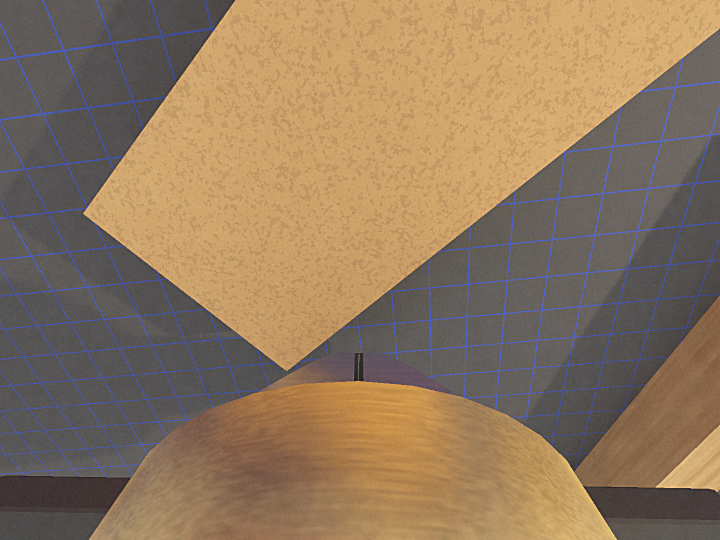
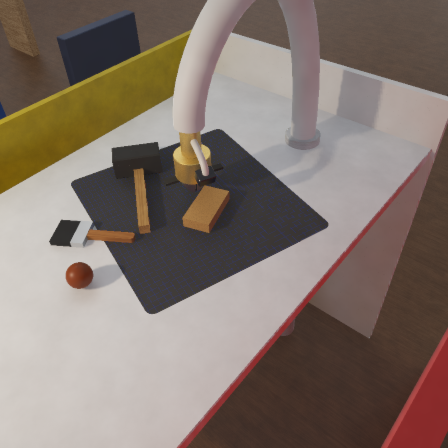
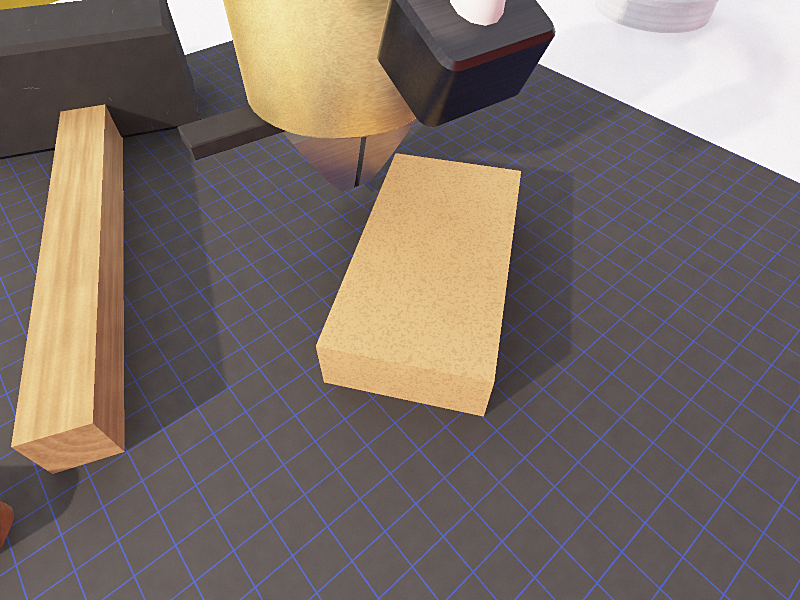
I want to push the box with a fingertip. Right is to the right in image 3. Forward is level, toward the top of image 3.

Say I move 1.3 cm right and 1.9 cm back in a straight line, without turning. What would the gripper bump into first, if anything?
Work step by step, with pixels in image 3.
Path of the gripper's tip: (352, 182) to (377, 207)
Height above the table: 0.9 cm to 0.9 cm
After 0.3 cm, a finger hits the box at (394, 158).
Answer: The box
